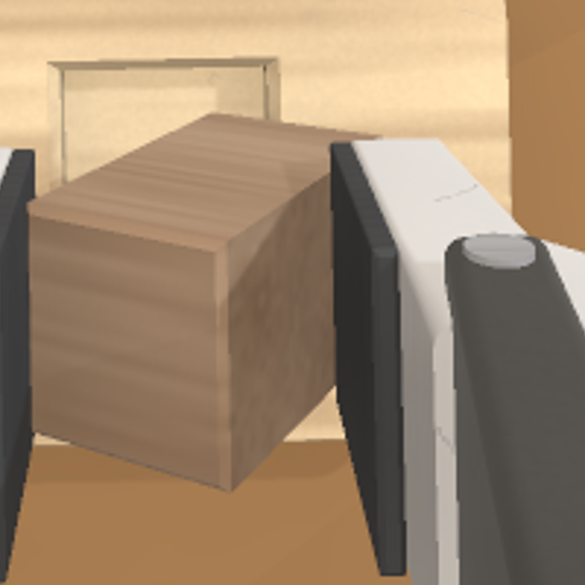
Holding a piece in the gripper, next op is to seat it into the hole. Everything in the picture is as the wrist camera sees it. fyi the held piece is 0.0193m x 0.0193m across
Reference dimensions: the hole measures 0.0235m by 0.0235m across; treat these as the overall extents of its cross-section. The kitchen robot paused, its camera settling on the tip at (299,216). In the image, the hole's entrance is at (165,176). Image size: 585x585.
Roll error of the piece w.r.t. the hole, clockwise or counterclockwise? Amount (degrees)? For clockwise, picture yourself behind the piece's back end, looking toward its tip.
0 deg

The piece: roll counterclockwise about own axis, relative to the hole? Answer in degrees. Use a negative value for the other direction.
0

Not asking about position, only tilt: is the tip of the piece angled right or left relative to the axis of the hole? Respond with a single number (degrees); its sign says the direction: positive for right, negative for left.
30

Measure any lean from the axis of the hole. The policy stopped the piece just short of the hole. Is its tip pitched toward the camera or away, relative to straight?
Its tip is pitched away from the camera.

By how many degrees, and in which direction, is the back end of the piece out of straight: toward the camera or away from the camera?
5°, toward the camera

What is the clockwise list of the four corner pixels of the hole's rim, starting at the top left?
(58,74), (267,69), (272,278), (63,282)

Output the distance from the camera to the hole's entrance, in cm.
15.8 cm

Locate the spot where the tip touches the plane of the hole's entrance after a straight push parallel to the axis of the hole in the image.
(288,173)
